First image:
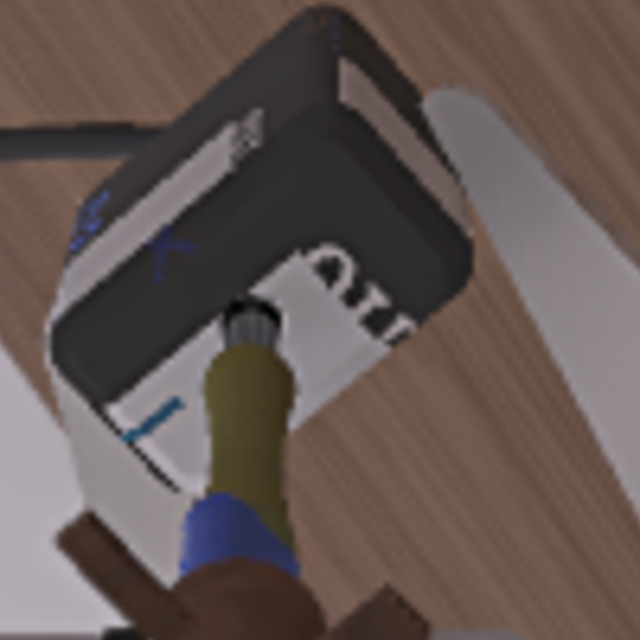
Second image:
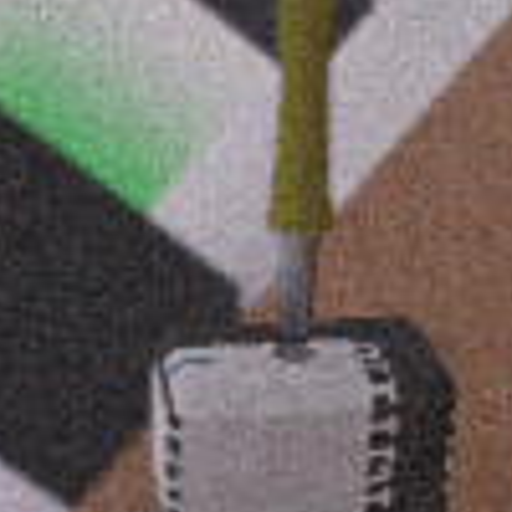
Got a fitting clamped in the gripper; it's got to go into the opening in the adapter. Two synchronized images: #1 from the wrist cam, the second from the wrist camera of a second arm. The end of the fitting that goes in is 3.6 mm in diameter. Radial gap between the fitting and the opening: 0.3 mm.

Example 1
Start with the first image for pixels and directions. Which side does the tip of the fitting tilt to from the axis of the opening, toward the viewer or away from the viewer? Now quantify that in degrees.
0 degrees
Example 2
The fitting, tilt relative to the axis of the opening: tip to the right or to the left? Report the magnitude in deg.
0 degrees
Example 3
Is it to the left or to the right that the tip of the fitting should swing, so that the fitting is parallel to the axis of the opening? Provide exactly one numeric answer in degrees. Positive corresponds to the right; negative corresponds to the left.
0
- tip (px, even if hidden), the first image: (251, 333)
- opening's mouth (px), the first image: (252, 325)
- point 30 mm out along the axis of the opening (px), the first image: (245, 484)
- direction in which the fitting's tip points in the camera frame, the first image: [-0.03, -0.42, 0.91]
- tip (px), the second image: (295, 334)
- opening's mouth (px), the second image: (294, 351)
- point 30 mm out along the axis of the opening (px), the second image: (306, 39)
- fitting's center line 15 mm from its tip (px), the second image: (300, 183)
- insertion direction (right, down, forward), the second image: [-0.03, 0.89, 0.45]
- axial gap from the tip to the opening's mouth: 0.18 cm
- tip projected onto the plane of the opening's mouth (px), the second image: (294, 351)
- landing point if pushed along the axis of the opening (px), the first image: (252, 325)
